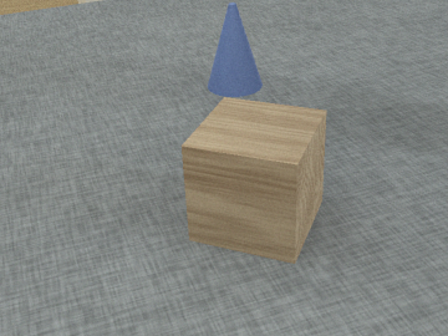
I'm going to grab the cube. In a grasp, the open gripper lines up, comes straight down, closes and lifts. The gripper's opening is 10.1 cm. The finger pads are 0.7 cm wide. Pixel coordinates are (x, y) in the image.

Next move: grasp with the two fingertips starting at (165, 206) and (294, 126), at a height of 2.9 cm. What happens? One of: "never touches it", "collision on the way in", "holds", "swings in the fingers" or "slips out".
holds
